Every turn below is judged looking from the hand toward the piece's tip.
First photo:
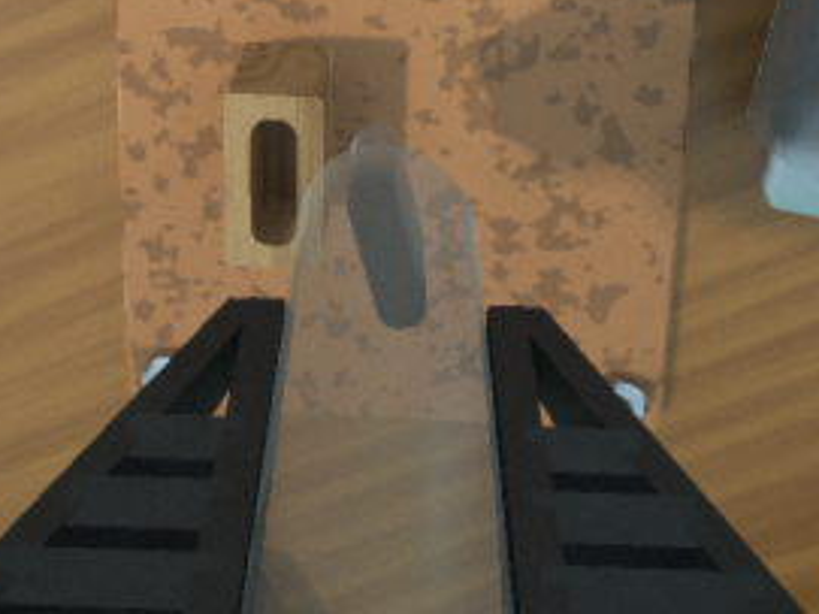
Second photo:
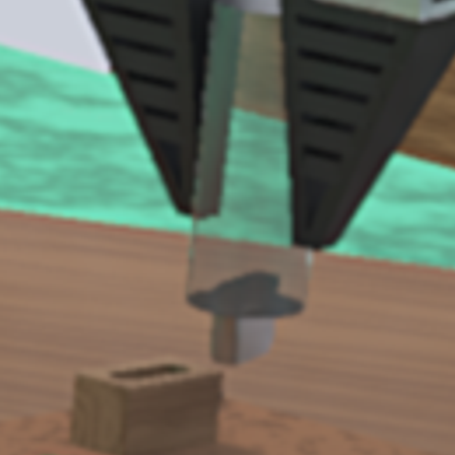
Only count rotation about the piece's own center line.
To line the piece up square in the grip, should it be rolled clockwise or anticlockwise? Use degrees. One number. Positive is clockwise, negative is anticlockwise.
15
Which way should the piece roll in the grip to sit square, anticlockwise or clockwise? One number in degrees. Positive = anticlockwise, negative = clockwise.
-15
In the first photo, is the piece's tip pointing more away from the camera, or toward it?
away
